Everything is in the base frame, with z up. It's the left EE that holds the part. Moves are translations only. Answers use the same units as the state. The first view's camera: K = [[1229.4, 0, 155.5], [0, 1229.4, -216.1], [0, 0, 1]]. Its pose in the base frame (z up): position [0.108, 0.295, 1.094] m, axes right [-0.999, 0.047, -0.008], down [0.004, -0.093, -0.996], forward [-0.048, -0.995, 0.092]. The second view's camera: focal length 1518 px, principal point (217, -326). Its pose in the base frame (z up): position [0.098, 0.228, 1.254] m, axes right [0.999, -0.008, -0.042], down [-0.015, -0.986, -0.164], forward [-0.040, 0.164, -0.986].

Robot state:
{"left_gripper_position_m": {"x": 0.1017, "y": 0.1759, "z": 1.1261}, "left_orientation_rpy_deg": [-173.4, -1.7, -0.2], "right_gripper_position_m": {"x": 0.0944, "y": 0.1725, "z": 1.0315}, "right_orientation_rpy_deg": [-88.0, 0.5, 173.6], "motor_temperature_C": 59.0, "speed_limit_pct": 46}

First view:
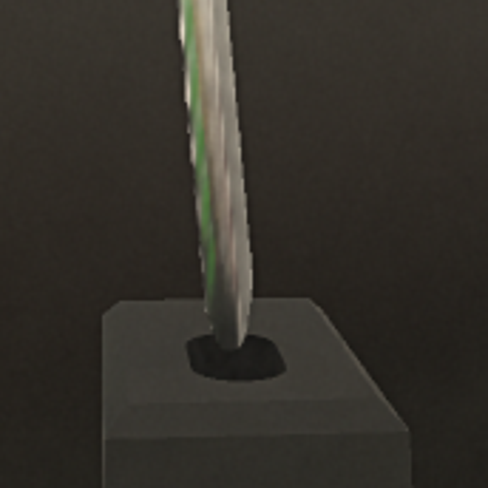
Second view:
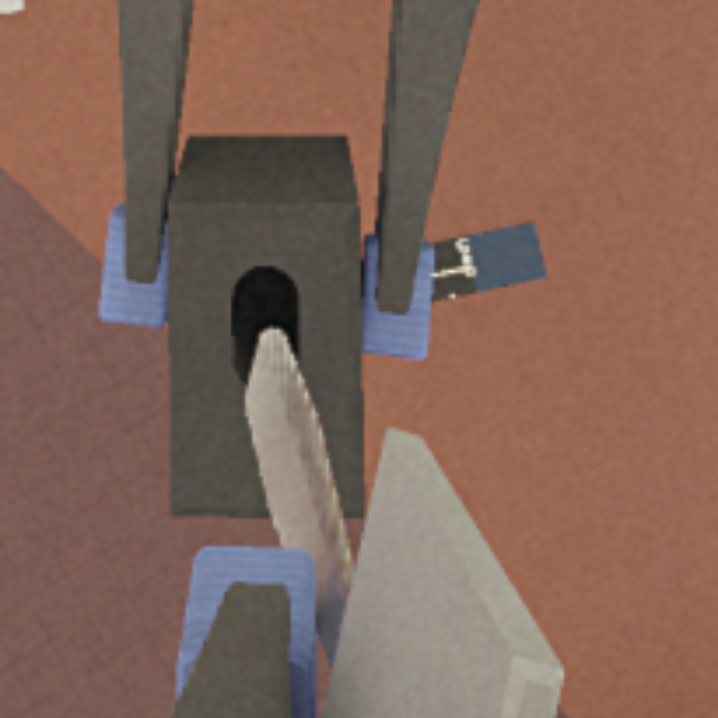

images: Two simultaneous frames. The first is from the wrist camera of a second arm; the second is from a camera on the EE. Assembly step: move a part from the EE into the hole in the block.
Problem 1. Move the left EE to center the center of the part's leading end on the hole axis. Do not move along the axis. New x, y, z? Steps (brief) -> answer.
Now at {"x": 0.1017, "y": 0.1759, "z": 1.1261}
Move by {"x": 0.0004, "y": 0.0041, "z": 0.0003}
x: 0.1017 + 0.0004 = 0.1021
y: 0.1759 + 0.0041 = 0.1800
z: 1.1261 + 0.0003 = 1.1264
Answer: {"x": 0.1021, "y": 0.1800, "z": 1.1264}
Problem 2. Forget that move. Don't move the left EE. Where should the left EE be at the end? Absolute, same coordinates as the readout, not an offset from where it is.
{"x": 0.1017, "y": 0.1759, "z": 1.1261}
